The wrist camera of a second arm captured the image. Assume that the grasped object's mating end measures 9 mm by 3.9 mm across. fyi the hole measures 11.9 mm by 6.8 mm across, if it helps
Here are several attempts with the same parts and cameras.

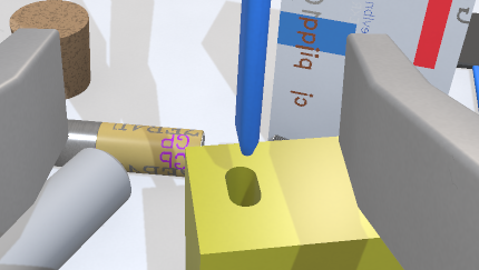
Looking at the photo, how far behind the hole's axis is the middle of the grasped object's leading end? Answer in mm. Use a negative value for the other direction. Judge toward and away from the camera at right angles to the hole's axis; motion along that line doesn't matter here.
0
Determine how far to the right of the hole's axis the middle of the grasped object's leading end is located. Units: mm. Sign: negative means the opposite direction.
0
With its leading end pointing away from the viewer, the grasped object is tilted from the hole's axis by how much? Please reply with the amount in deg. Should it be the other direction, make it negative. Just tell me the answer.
0.0
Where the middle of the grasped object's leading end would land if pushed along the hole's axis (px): (243, 186)
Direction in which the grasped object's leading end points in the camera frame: [-0.05, 0.79, 0.61]

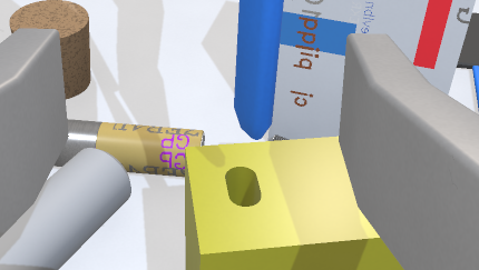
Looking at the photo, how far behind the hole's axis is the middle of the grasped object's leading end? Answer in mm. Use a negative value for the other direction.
-6
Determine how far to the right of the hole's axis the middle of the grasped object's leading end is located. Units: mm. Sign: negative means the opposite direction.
1
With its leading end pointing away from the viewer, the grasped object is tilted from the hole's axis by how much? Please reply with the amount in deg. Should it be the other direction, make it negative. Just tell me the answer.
0.0
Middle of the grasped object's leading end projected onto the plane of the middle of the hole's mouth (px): (245, 206)
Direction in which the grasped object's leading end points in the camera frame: [-0.05, 0.79, 0.61]

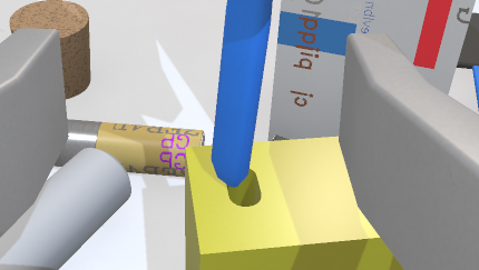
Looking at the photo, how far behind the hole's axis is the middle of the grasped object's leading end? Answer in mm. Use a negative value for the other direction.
0
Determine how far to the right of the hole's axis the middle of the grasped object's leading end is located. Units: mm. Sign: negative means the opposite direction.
-3
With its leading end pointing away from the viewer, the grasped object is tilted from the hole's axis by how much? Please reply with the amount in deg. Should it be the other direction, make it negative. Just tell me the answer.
0.2
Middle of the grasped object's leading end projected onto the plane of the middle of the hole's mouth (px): (227, 185)
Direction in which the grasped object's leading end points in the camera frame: [-0.10, 0.78, 0.61]

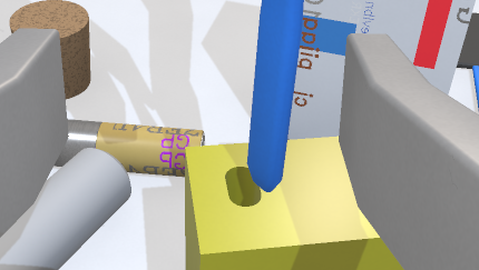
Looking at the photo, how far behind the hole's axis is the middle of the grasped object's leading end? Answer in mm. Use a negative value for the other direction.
1
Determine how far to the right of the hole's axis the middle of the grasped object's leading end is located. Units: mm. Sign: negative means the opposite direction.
4
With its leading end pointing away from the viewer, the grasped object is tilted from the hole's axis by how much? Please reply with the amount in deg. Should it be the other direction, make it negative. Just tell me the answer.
0.0
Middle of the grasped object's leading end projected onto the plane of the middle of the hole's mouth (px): (262, 185)
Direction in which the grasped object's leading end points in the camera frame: [-0.06, 0.79, 0.61]

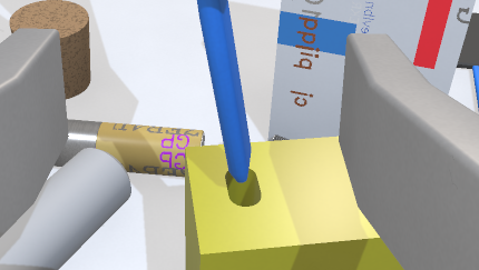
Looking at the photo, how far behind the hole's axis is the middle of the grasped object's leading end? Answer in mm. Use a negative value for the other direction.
-2
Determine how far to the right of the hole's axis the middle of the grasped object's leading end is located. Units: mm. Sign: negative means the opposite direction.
0
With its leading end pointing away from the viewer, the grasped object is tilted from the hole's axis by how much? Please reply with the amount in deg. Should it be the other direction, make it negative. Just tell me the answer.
2.6
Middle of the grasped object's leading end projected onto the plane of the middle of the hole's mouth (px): (241, 192)
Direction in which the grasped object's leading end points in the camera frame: [0.12, 0.76, 0.64]

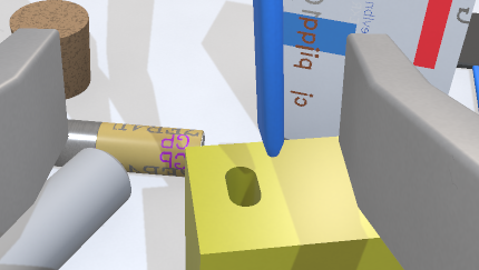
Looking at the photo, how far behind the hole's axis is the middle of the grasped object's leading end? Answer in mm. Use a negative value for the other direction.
-1
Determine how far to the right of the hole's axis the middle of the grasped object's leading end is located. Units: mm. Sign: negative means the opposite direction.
5
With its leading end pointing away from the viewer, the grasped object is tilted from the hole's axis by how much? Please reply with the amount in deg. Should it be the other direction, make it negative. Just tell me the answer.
-0.2
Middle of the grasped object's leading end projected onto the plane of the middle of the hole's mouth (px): (266, 190)
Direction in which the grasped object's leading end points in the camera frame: [0.04, 0.80, 0.60]

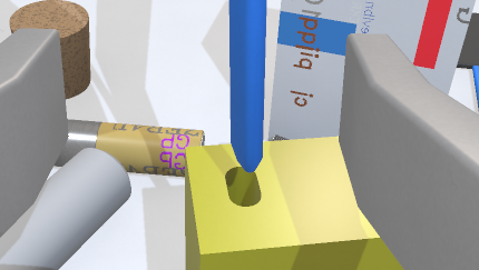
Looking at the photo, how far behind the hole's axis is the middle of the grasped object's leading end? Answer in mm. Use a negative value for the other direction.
-1
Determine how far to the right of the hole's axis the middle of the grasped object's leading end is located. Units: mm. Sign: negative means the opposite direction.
0
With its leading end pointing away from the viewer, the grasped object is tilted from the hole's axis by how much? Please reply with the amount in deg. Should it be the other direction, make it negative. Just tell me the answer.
-0.4
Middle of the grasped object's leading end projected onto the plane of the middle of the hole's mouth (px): (244, 191)
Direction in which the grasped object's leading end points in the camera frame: [0.00, 0.80, 0.61]

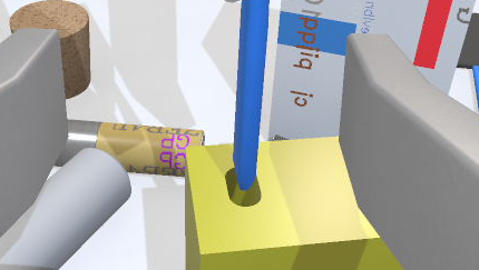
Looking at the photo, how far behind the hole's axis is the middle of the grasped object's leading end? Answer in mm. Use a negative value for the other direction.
0
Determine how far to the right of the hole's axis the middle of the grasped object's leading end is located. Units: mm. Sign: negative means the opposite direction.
0
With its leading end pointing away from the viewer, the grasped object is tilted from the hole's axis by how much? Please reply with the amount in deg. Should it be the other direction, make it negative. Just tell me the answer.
-0.2
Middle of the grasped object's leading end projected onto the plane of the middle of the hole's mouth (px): (242, 184)
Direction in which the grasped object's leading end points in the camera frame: [-0.05, 0.79, 0.61]
